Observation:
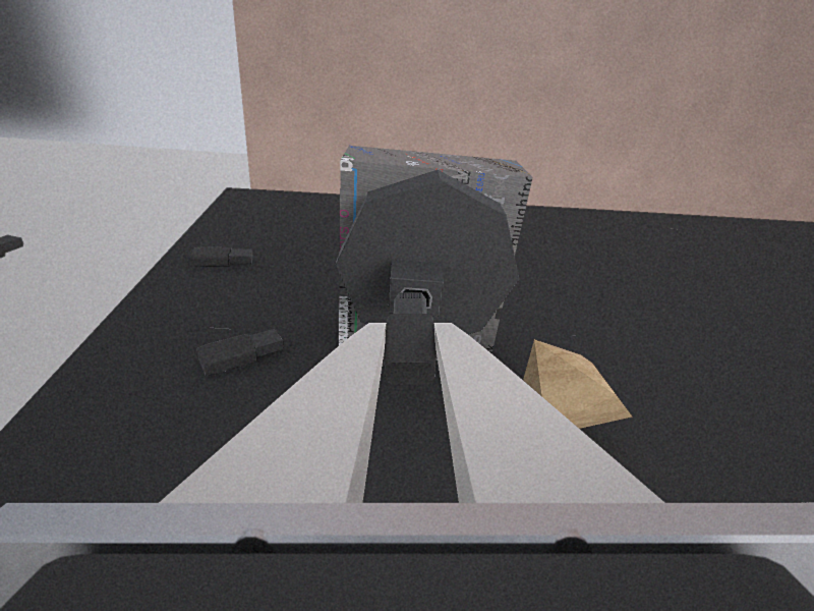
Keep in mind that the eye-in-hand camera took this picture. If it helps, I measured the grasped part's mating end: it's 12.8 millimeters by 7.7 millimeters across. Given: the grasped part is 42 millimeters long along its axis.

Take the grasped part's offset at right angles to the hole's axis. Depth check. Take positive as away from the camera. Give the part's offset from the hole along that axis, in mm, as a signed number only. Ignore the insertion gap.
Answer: -6.5
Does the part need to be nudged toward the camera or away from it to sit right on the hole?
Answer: Away from it
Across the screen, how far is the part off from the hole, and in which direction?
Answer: 2.1 mm to the left
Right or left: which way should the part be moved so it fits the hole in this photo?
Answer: right
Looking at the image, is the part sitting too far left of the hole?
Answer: Yes
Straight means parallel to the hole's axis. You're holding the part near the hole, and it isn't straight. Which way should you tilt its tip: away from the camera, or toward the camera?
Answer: away
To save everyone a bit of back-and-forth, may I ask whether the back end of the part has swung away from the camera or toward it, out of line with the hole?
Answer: Away
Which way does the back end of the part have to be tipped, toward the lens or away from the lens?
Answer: Toward the lens
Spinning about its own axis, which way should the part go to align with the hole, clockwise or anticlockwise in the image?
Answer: It should go clockwise.
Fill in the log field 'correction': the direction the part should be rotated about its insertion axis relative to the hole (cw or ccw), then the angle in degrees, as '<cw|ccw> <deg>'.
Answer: cw 5
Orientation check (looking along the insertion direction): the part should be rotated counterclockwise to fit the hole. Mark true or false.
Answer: False
